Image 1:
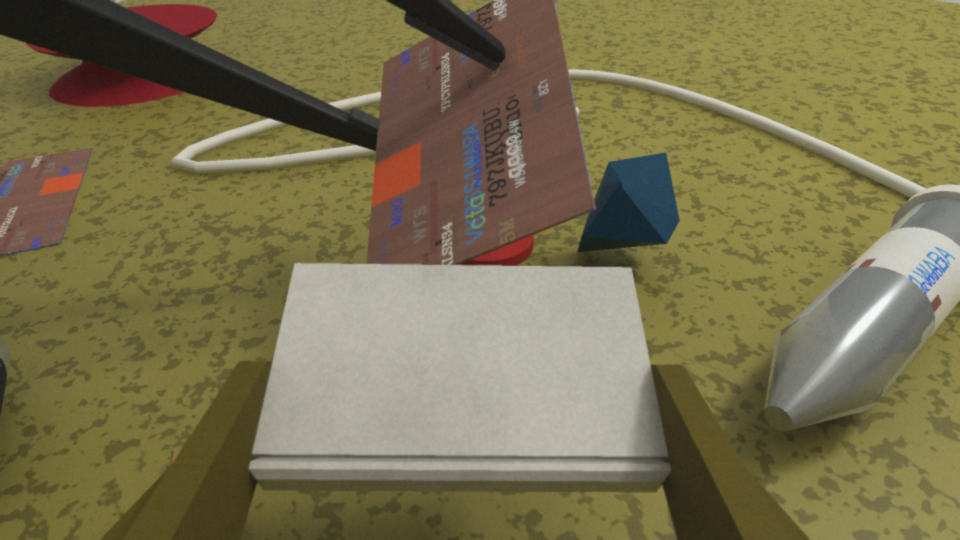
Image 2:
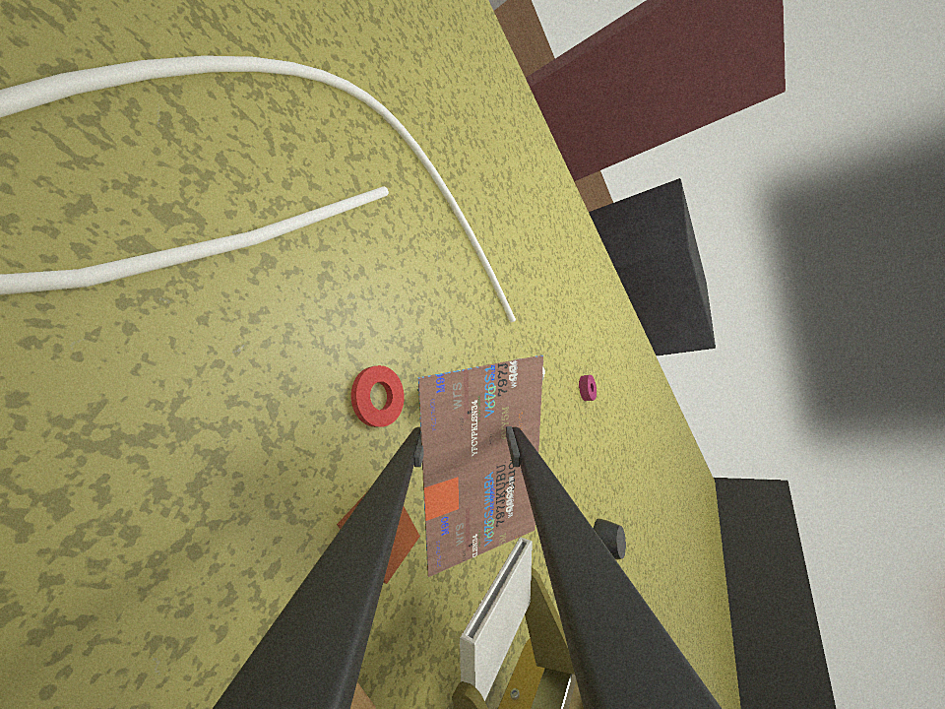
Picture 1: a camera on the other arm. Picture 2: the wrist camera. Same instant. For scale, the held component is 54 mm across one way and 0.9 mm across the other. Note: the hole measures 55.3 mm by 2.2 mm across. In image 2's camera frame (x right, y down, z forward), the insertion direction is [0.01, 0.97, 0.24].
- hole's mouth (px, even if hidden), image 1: (463, 275)
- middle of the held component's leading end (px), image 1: (470, 259)
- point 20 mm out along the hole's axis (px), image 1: (464, 196)
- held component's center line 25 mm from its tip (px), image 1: (467, 171)
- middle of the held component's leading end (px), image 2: (485, 551)
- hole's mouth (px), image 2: (501, 581)
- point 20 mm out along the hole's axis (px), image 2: (501, 542)
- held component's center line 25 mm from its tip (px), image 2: (485, 503)
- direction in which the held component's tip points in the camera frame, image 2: [0.01, 0.96, 0.28]
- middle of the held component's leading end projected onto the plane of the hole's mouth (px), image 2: (485, 572)
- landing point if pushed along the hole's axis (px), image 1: (470, 302)
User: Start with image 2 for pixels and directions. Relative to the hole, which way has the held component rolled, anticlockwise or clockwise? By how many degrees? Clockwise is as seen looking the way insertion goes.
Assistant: 32° clockwise
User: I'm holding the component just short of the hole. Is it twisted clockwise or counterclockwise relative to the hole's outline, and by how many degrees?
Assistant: Clockwise, 32 degrees.
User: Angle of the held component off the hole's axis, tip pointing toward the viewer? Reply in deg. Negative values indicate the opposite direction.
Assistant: -2
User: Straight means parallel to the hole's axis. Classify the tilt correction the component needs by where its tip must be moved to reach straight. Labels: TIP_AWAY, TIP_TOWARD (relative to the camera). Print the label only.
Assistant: TIP_TOWARD
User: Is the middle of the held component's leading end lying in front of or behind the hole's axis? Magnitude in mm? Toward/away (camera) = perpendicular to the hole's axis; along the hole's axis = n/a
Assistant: 4.8 mm behind
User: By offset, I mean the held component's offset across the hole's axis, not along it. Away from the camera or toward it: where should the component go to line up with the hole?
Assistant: Toward it
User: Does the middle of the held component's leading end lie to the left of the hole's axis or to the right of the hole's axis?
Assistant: left
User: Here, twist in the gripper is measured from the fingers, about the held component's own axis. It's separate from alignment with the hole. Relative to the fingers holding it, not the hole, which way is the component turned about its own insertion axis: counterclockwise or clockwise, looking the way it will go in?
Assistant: Counterclockwise
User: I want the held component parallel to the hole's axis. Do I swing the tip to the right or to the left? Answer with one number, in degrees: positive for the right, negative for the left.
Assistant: 0
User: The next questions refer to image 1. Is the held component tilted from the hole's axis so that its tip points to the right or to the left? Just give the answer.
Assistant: right
